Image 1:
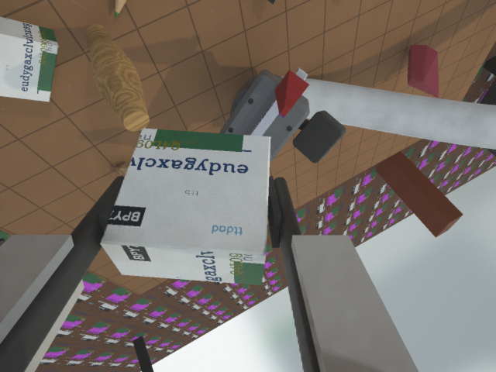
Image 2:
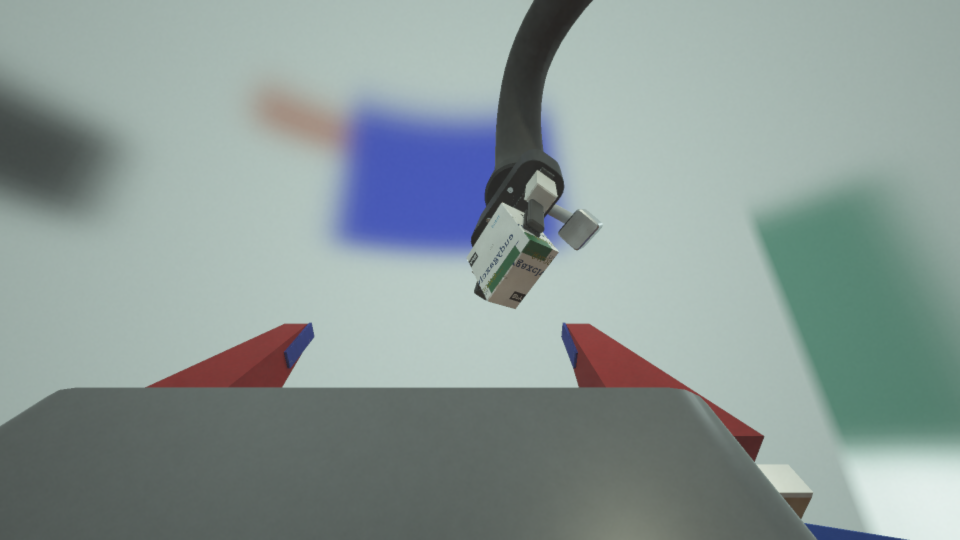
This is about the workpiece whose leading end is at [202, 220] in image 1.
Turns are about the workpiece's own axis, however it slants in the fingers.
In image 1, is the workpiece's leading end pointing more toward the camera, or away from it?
away
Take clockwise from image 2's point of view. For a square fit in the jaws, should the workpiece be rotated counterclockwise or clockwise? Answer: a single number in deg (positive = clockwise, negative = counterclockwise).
5
